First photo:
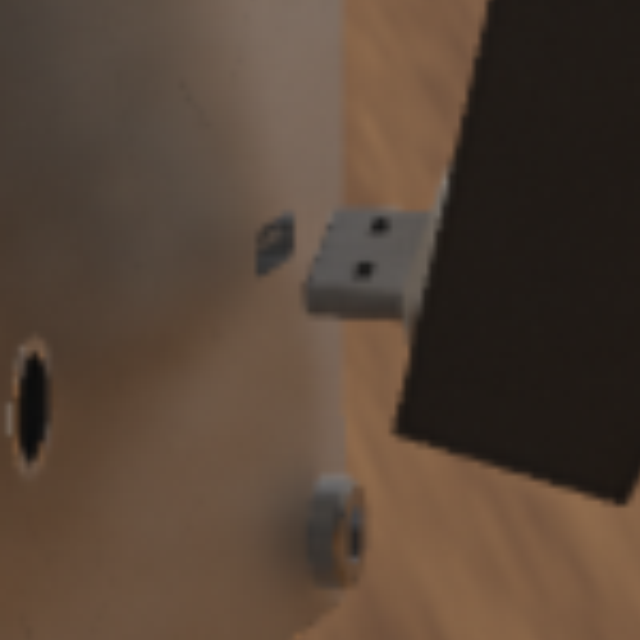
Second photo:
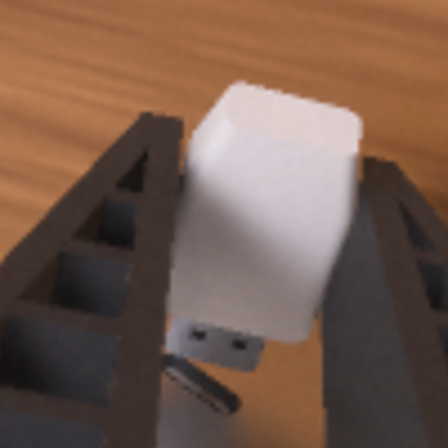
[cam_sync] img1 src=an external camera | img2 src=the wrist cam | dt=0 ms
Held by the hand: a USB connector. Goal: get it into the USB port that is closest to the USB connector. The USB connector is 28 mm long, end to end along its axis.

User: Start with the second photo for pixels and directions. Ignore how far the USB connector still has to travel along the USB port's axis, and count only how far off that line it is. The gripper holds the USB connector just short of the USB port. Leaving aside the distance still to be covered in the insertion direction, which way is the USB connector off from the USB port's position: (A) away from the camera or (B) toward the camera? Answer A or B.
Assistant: A
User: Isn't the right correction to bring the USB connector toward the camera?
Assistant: Yes
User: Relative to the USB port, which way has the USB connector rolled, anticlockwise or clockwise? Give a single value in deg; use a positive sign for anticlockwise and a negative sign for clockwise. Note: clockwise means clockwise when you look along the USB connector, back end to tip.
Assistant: 32
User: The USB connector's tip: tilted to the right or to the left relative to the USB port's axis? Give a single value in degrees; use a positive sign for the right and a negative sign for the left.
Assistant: -2
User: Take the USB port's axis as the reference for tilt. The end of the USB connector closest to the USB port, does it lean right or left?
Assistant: It leans left.
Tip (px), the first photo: (321, 261)
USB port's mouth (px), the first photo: (275, 244)
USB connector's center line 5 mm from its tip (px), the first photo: (403, 265)
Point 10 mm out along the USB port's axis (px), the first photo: (441, 251)
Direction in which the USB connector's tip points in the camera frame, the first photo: [-0.95, -0.01, 0.31]
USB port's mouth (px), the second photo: (199, 383)
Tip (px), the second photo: (210, 355)
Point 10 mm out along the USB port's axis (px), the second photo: (222, 301)
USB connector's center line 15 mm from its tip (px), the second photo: (253, 233)
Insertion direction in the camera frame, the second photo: [-0.22, 0.78, 0.58]
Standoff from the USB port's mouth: 3 mm
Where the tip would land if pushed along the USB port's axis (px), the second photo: (204, 377)
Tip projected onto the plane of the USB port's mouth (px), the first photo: (275, 259)
